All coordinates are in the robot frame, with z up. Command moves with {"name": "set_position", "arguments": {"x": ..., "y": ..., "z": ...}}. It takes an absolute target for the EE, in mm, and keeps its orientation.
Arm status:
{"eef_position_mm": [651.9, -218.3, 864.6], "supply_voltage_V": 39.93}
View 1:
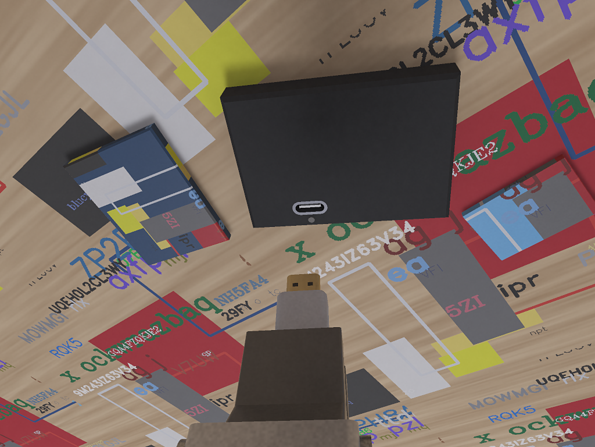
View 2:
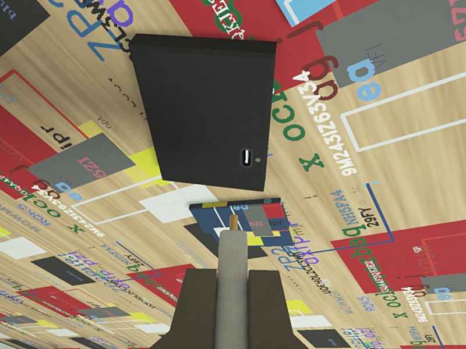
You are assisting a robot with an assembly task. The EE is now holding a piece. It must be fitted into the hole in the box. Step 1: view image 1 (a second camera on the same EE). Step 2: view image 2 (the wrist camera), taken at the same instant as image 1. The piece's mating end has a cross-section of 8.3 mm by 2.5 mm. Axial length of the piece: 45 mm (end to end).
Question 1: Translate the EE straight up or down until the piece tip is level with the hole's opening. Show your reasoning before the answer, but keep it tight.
Now at [651.9, -218.3, 864.6]
Move by [0.0, 0.0, -29.6]
x: 651.9 + 0.0 = 651.9
y: -218.3 + 0.0 = -218.3
z: 864.6 - 29.6 = 835.0
Answer: {"name": "set_position", "arguments": {"x": 651.9, "y": -218.3, "z": 835.0}}
